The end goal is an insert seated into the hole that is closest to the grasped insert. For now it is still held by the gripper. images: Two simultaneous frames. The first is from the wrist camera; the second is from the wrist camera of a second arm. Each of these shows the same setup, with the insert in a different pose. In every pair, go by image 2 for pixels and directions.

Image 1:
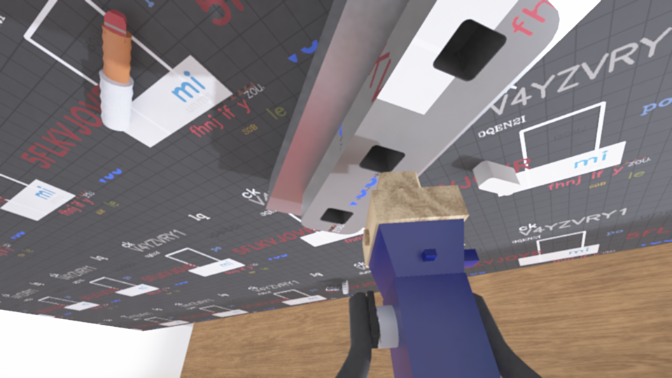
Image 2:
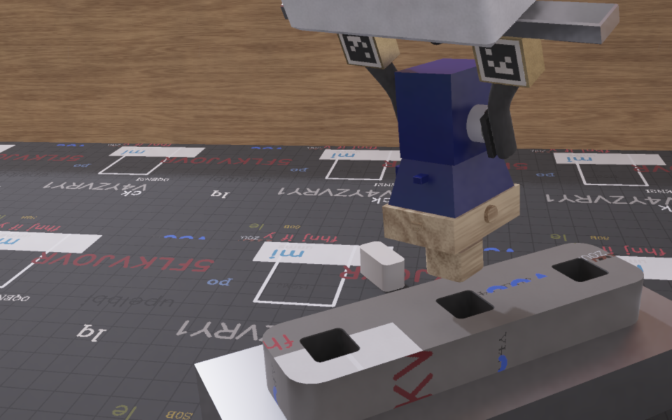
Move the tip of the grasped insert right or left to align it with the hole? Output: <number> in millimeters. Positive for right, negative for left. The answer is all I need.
3.9

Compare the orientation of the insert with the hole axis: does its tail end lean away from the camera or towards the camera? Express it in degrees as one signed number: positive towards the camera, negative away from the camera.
-2

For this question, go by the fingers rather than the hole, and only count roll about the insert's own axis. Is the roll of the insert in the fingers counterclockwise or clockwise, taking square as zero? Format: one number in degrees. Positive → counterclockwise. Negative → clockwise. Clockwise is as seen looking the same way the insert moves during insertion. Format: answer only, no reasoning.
0
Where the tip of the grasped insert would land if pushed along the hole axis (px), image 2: [454, 299]
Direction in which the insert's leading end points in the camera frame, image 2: [0.09, 0.94, 0.33]

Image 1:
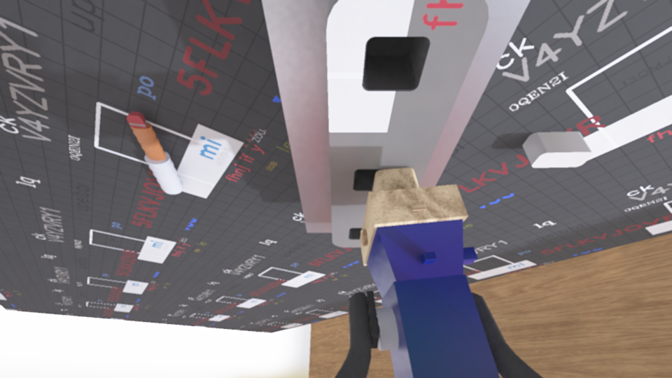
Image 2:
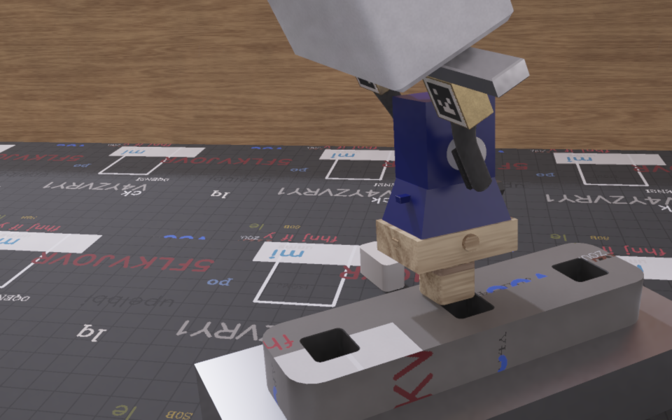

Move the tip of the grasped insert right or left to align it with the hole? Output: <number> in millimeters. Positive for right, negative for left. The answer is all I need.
6.9

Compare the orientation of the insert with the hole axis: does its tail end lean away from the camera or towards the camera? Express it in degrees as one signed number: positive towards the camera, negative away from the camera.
-6

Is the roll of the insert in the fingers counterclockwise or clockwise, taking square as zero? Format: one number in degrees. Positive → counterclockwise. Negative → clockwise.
0
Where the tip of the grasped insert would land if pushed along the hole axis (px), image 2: [446, 296]
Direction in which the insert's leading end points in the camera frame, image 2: [0.06, 0.96, 0.28]

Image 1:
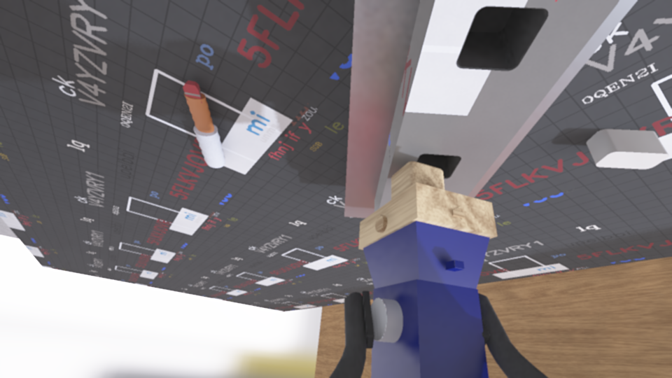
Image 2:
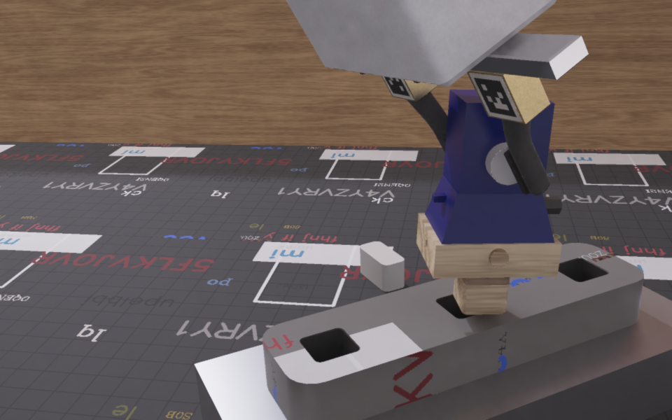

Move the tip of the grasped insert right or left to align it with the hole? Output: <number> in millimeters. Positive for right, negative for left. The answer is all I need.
-5.1

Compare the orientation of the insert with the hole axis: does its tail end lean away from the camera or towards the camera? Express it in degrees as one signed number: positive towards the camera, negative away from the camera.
-3

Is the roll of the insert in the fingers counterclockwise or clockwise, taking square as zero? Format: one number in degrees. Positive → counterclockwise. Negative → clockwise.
-20
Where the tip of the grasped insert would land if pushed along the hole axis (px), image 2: [478, 313]
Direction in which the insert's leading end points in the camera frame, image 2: [-0.02, 0.94, 0.34]

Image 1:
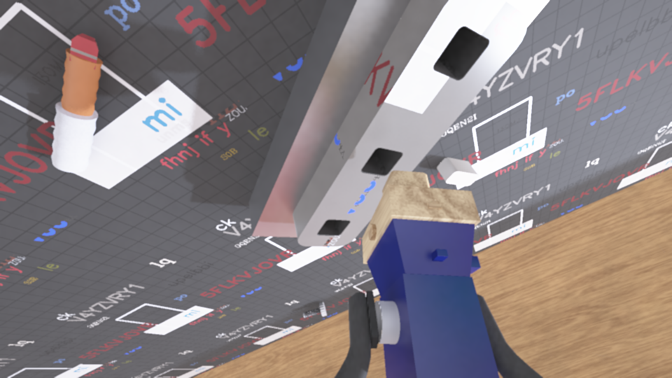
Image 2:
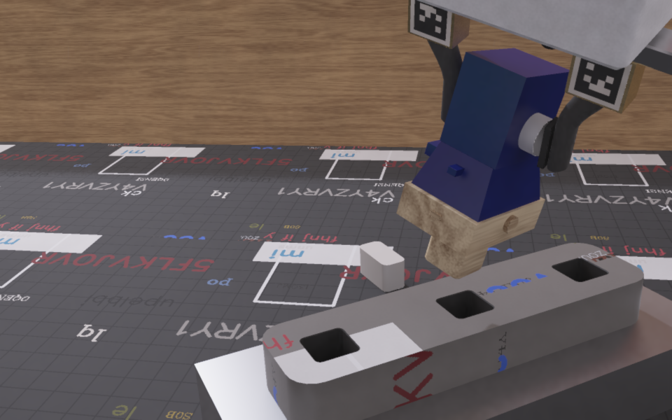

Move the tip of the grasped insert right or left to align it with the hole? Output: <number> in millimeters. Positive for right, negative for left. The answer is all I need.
4.9

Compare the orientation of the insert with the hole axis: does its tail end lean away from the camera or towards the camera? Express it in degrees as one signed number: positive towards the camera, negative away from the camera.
3

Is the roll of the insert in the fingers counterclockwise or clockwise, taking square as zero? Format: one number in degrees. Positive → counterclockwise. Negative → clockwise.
-8
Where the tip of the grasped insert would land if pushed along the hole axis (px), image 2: [451, 307]
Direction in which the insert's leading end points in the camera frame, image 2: [-0.20, 0.86, 0.46]

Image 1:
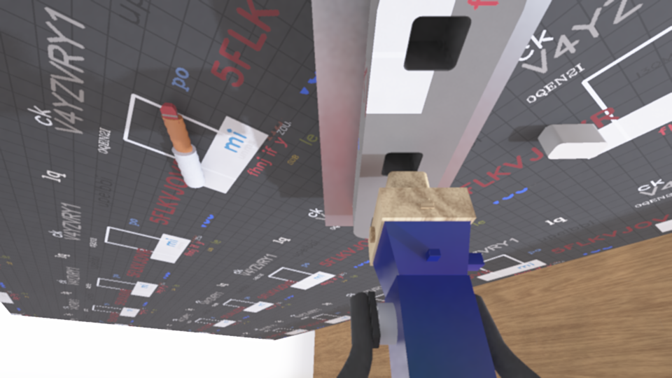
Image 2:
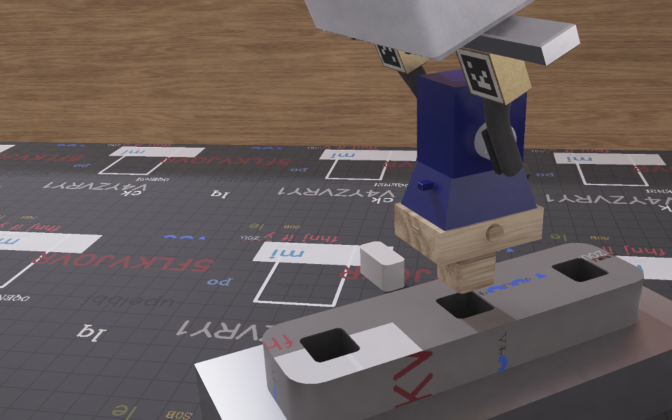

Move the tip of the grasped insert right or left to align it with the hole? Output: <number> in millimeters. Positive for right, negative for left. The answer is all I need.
0.0

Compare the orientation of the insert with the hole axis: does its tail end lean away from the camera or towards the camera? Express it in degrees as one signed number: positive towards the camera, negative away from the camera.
0

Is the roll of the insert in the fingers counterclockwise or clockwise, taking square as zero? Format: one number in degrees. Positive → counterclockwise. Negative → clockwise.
0
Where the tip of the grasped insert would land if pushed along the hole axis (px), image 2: [464, 304]
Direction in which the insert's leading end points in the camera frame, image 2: [0.04, 0.92, 0.38]
